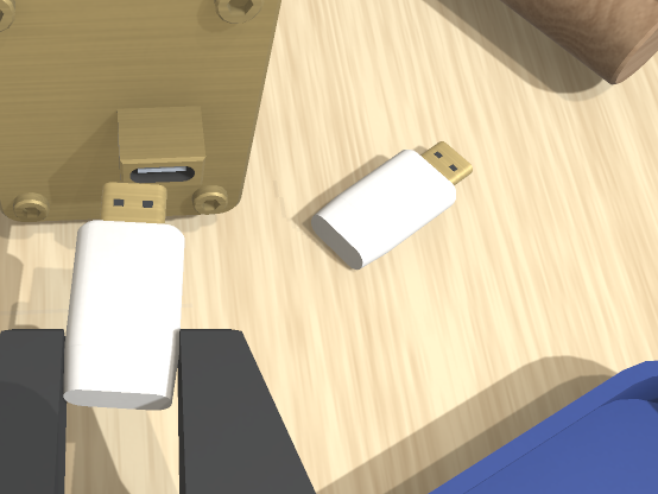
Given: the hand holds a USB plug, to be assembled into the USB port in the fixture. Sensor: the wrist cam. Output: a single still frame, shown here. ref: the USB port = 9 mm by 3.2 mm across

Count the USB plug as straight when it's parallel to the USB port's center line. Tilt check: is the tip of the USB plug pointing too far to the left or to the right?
right
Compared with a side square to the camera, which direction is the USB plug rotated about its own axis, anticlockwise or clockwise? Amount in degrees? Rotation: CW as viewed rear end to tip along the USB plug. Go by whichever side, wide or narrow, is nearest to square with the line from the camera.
anticlockwise, 3°
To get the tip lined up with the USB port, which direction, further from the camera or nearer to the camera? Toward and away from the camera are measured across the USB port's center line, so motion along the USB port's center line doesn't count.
further
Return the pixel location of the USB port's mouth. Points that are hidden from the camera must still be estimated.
[162, 174]
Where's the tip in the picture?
[134, 188]
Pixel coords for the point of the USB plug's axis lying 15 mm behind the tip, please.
[126, 289]
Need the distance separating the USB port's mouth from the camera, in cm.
11.0 cm
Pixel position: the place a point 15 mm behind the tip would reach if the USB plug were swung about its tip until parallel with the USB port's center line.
[141, 289]
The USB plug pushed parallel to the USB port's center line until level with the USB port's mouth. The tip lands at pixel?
[132, 150]
